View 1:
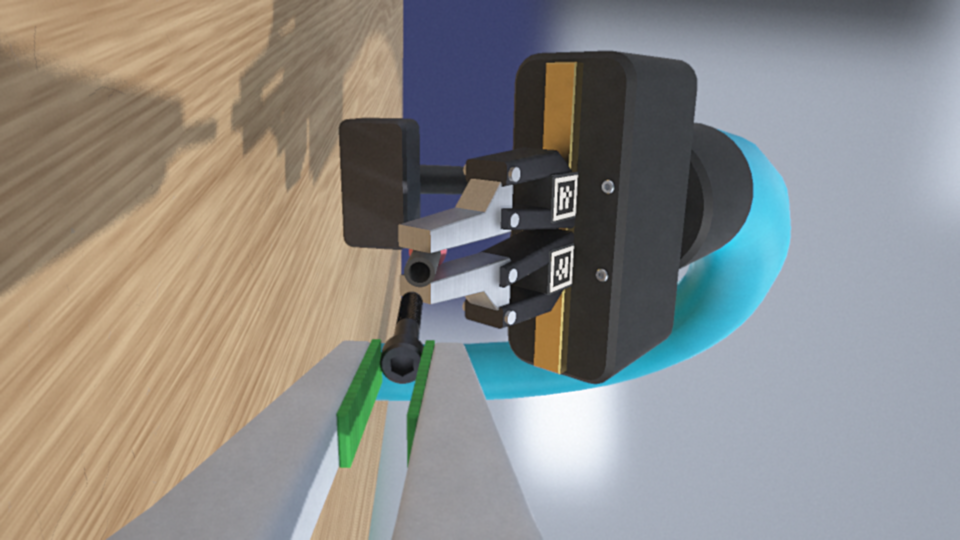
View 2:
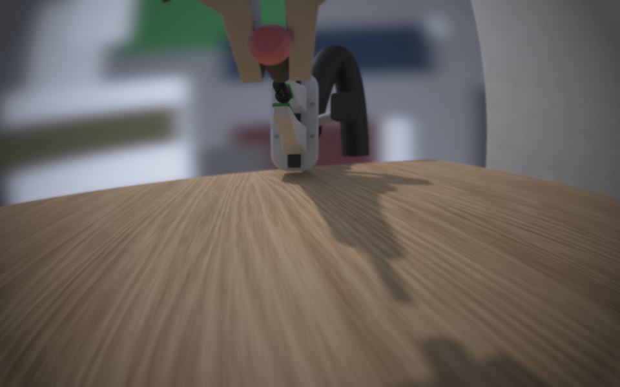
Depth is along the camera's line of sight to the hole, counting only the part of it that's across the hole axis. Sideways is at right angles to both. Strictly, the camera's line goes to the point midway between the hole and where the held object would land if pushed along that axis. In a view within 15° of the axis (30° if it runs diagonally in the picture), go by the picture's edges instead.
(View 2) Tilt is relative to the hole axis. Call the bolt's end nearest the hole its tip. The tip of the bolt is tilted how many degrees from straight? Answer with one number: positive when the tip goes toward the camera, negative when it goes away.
+4°

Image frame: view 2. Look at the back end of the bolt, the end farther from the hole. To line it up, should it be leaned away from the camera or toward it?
Toward it

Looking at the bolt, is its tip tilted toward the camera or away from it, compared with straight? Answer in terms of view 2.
toward

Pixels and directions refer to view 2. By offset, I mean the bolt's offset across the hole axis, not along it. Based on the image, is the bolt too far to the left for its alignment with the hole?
Yes
